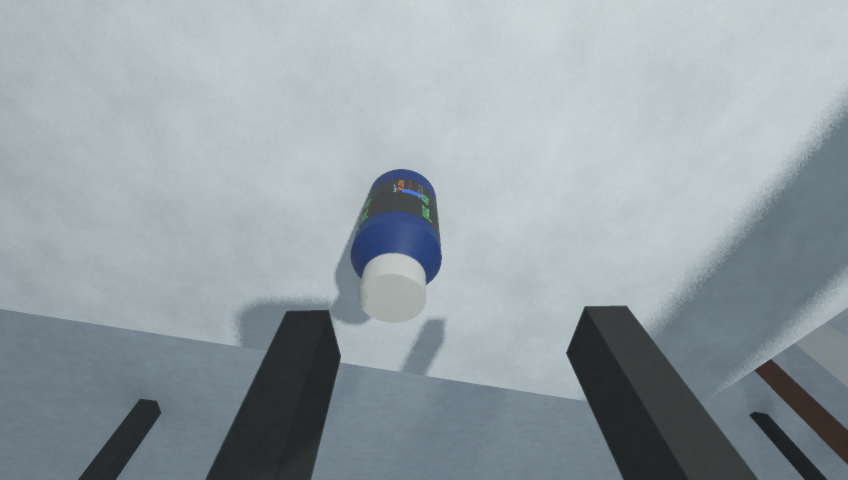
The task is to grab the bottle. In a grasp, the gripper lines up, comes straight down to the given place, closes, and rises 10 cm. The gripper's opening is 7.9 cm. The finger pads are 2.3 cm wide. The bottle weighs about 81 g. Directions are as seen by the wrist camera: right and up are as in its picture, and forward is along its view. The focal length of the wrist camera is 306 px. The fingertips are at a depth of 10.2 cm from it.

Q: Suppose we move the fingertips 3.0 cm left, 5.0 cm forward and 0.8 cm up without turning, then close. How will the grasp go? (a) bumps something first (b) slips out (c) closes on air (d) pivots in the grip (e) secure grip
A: e

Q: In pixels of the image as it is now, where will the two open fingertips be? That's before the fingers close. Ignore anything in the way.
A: (304, 285) and (463, 283)

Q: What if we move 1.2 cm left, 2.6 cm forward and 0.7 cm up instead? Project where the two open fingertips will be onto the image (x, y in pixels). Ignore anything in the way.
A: (325, 296) and (514, 293)

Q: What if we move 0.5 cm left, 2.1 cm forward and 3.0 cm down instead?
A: (338, 387) and (533, 384)

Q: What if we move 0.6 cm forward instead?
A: (341, 325) and (564, 322)

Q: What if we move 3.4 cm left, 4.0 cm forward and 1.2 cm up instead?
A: (287, 280) and (457, 277)

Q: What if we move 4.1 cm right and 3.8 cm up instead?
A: (459, 216) and (695, 213)

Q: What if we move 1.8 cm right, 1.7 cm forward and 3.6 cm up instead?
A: (395, 226) and (597, 223)

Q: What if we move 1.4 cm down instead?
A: (336, 373) and (572, 369)
